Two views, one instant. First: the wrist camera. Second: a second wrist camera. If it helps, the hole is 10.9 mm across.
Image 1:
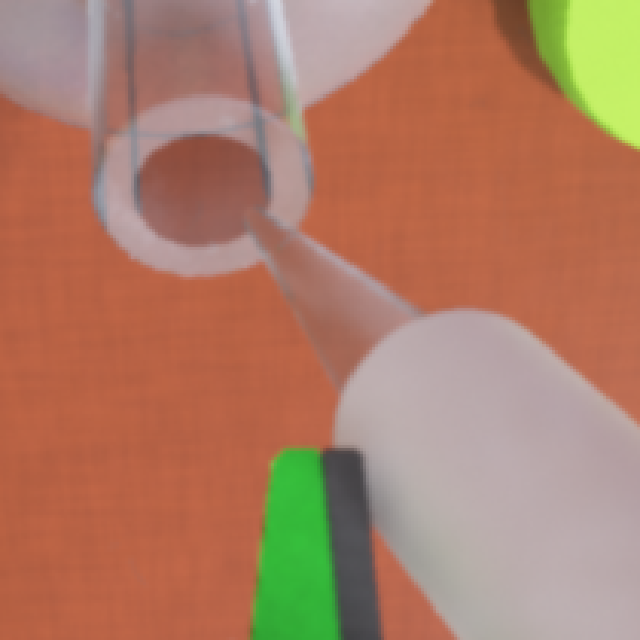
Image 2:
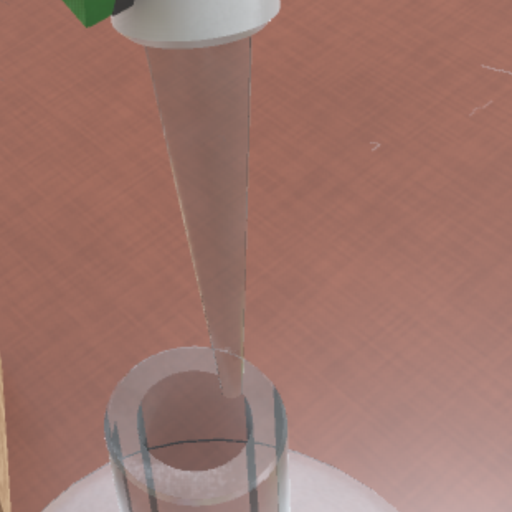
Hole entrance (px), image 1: (203, 191)
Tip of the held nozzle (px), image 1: (254, 218)
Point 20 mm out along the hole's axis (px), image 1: (220, 363)
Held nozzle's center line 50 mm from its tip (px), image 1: (542, 524)
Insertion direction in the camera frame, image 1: [-0.01, -0.51, 0.86]
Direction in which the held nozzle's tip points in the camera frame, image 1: [-0.22, -0.22, 0.95]
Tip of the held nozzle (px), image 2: (232, 392)
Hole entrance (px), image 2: (194, 419)
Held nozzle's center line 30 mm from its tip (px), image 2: (203, 98)
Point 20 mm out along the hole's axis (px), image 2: (179, 286)
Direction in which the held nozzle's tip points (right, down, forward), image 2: [0.14, 0.94, 0.32]
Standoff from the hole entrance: 2 mm
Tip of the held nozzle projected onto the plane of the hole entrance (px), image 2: (233, 404)
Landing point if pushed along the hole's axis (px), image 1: (252, 202)

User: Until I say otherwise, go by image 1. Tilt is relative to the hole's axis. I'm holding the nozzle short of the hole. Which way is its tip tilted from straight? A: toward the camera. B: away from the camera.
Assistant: B

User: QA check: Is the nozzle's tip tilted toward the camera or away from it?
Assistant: The tip is tilted 16° away from the camera.

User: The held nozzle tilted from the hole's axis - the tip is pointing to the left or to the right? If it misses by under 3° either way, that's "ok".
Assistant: Left

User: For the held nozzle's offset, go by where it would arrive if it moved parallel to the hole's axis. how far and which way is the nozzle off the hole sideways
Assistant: 4 mm right

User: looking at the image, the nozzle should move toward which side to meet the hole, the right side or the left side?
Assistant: the left side

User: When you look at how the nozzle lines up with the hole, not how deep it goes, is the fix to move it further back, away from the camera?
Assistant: No

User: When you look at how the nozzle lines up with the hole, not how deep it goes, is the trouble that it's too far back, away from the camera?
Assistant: Yes

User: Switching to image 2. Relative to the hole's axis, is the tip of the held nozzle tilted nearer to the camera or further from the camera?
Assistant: Nearer

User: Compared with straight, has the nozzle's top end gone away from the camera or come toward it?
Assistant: Away
